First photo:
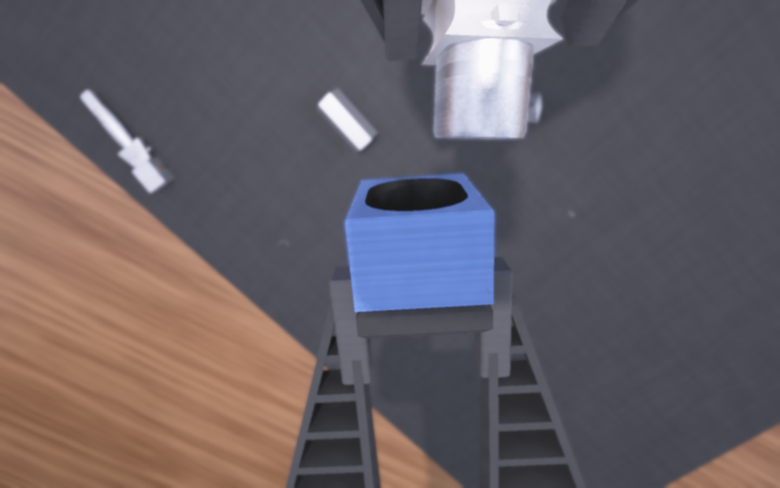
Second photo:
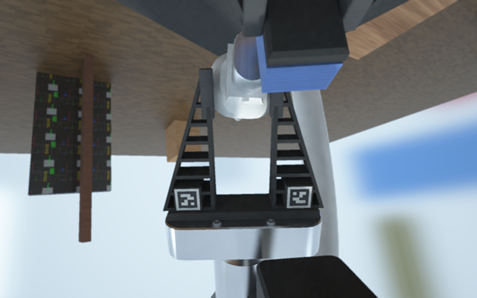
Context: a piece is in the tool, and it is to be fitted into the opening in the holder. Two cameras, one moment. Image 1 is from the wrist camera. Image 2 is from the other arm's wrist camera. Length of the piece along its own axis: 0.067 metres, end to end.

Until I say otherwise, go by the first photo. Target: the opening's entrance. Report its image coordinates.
(415, 192)

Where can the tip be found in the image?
(476, 137)

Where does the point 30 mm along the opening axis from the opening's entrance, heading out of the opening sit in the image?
(407, 43)

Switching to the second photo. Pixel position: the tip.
(252, 54)

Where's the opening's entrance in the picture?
(288, 53)

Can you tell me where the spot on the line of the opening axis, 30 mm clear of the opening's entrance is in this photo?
(278, 86)

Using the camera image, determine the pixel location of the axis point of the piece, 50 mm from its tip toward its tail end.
(240, 92)

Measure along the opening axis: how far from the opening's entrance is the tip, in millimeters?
10 mm

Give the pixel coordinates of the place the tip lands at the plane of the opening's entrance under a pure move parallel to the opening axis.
(253, 40)

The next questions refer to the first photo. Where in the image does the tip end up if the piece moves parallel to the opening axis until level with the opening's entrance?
(476, 180)

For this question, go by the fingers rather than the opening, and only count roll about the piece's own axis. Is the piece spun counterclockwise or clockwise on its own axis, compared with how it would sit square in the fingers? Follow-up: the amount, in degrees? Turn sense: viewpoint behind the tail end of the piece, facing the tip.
Counterclockwise, 2.5°

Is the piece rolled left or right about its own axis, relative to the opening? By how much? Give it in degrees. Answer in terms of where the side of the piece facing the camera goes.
Right, 5.3°

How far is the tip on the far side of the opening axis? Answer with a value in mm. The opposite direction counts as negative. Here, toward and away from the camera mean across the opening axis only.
9

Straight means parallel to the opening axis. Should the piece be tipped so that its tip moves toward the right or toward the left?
Its tip should move toward the right.

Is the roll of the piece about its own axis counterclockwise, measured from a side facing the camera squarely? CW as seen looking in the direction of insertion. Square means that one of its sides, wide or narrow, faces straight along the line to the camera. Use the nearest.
Yes

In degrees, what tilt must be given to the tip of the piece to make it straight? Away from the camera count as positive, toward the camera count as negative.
+7.2°

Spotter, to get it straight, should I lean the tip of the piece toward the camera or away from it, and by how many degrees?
Away from the camera, 7.2°

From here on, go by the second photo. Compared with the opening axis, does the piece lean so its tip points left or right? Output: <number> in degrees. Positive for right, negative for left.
6.7

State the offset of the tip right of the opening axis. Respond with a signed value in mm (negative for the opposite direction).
-16

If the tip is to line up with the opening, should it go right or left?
Right

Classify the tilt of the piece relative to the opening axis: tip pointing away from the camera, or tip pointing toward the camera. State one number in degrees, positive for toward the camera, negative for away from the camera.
5.1

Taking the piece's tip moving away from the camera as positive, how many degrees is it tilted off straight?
-5.1°
